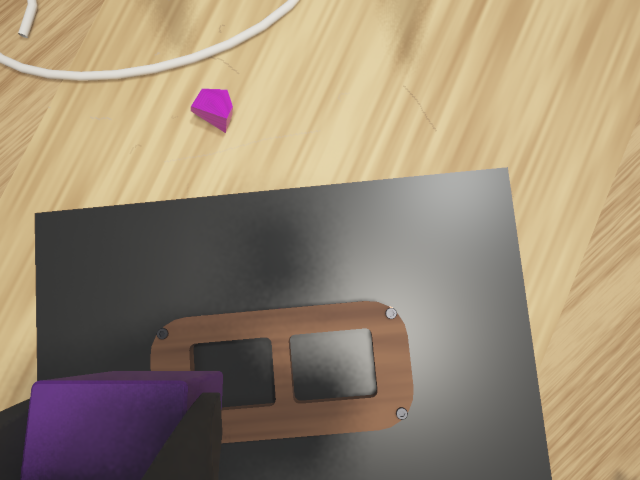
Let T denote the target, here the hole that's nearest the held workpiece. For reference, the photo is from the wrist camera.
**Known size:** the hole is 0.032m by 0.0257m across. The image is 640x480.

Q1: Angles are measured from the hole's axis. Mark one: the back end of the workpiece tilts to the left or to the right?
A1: right
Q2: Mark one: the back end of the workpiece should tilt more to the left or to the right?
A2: left
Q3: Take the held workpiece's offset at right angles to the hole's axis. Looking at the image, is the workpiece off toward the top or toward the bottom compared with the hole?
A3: It's off toward the bottom of the image.
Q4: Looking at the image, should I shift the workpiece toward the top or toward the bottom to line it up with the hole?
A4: Shift it toward the top of the image.
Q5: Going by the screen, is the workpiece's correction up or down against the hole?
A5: The correction is up on the screen.
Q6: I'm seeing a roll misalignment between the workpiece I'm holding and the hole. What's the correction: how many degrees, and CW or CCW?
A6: 5° CCW
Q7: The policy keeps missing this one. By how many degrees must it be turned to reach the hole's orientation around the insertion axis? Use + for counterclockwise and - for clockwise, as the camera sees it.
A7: 5°
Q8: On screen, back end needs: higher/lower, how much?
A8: Lower, 5°
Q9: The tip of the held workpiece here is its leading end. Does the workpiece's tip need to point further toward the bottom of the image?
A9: No
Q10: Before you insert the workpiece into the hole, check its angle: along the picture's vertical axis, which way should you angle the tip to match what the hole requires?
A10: Up
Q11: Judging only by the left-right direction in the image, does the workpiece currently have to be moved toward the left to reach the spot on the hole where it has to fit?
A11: No
